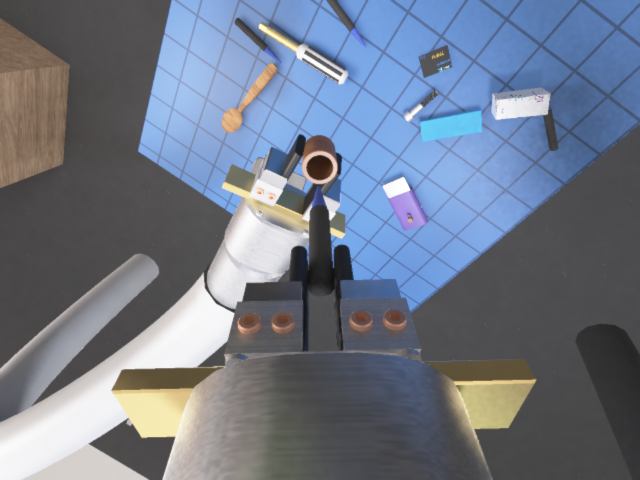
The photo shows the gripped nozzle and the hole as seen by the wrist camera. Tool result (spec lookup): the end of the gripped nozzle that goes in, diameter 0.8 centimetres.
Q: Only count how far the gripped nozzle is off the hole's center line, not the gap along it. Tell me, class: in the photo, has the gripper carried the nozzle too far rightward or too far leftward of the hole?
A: It has carried it too far leftward.
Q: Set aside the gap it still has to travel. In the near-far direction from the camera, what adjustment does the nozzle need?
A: Move it farther from the camera.
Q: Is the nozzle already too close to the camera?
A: Yes
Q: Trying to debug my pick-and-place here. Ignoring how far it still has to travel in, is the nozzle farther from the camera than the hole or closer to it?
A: Closer
